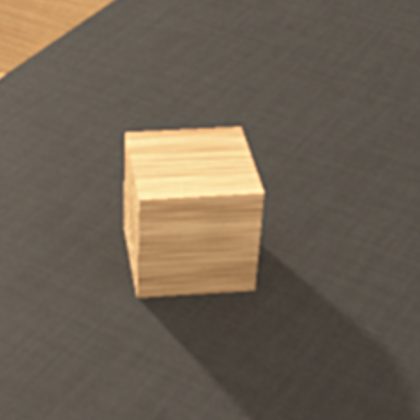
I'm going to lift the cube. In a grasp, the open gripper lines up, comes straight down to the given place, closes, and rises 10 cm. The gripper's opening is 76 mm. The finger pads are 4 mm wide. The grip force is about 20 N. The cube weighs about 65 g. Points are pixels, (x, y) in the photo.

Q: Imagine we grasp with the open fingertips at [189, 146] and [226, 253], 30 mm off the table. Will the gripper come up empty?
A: No
